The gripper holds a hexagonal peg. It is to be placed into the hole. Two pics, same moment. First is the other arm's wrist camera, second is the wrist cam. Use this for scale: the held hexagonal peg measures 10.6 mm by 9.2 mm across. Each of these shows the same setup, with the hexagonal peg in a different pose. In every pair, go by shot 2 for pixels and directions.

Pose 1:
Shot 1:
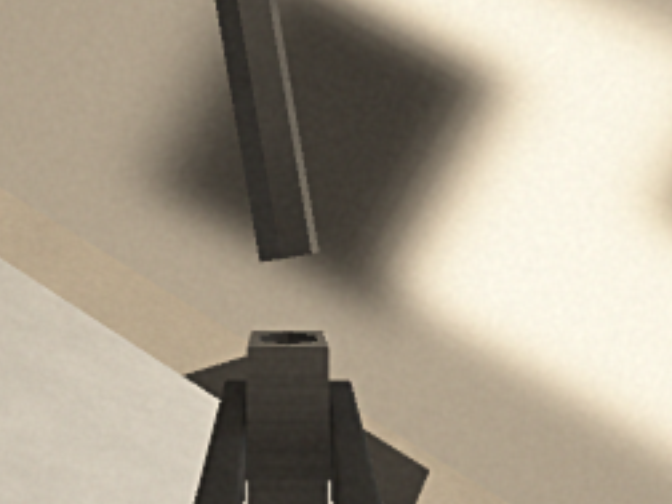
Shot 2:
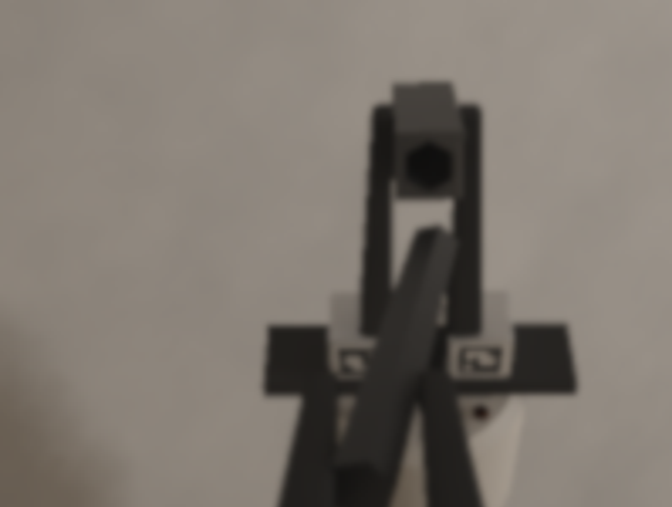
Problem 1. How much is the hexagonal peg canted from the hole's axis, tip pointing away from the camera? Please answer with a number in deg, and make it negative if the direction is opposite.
5.1

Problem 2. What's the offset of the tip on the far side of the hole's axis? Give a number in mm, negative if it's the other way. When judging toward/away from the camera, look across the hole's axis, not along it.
11.1
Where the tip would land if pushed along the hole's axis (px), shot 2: [429, 213]

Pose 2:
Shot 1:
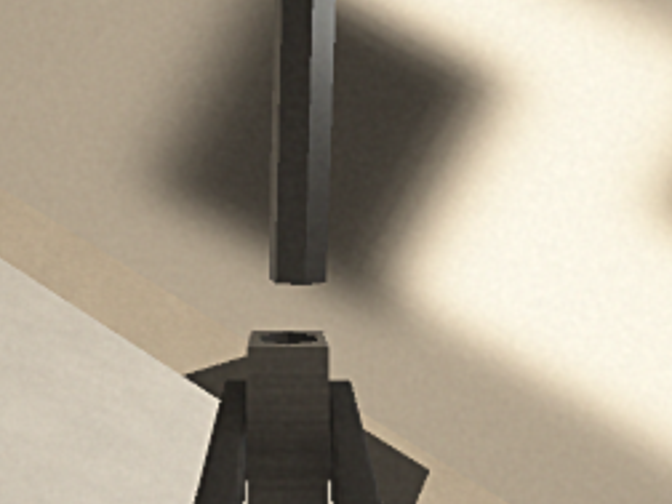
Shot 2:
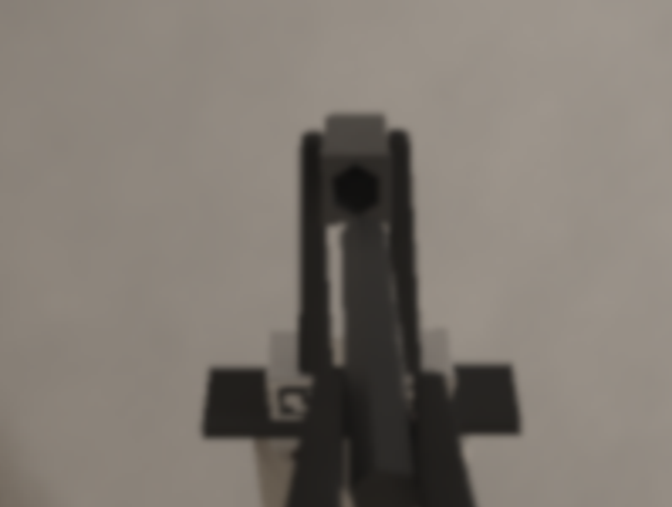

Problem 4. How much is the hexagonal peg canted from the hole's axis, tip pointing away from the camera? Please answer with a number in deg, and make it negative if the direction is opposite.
-2.7

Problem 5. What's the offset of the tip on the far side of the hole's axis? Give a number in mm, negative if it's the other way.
6.3
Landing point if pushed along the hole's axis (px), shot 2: [363, 217]

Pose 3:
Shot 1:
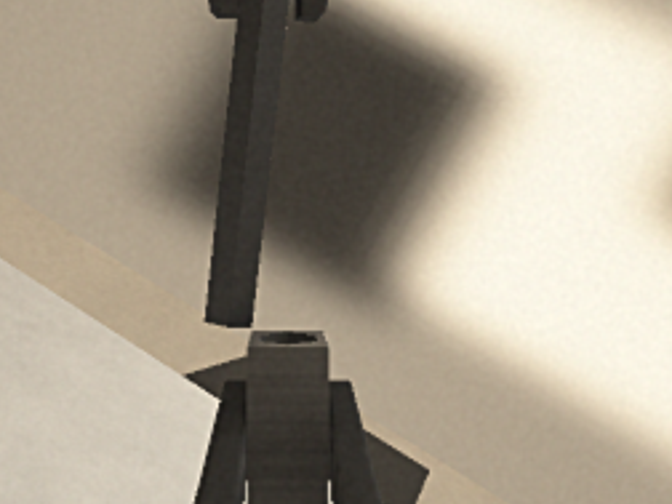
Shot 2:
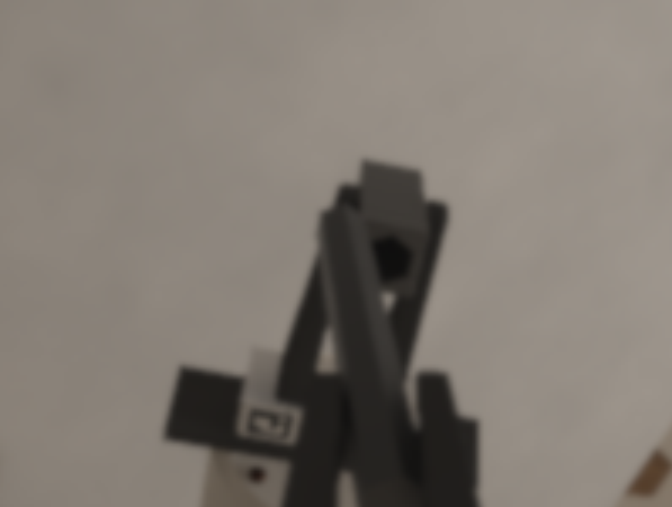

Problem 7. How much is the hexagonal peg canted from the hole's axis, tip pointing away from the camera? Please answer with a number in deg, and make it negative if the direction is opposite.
-0.9

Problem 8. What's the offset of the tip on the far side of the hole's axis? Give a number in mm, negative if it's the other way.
-8.7
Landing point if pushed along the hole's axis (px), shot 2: [339, 222]
